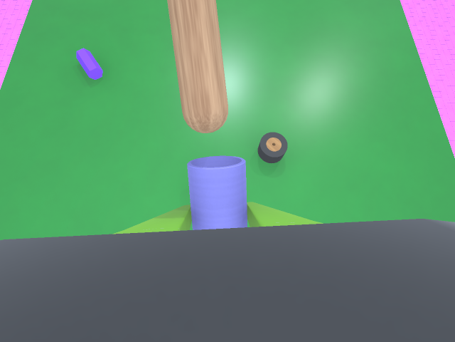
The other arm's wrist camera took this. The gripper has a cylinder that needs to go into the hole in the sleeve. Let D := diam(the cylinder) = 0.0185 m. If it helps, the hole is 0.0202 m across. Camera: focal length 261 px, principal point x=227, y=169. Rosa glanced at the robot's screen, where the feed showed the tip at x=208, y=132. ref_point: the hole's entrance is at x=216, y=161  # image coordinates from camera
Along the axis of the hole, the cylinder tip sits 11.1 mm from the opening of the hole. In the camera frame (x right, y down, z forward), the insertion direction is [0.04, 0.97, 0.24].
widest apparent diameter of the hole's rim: 50 px
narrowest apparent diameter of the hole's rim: 11 px
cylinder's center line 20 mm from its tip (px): x=201, y=82
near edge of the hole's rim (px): x=217, y=167
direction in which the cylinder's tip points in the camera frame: [0.12, 0.99, 0.11]
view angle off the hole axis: 78°
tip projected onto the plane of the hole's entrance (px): x=209, y=159
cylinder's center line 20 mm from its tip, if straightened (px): x=205, y=80
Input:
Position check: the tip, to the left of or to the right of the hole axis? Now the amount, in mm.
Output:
2.6 mm left
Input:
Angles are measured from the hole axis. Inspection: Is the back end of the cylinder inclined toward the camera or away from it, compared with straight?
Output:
The back end is inclined 8° away from the camera.
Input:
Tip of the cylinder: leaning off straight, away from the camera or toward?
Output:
Toward
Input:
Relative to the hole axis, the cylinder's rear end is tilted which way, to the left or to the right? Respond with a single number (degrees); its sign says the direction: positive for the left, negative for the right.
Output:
4
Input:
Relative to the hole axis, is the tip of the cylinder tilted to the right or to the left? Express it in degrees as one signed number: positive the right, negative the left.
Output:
4
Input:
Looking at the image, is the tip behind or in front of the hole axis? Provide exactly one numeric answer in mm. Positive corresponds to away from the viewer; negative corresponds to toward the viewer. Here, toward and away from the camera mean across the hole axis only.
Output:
3.8
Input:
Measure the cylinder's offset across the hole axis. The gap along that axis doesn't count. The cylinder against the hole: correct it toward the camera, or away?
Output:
toward the camera
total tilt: 9°
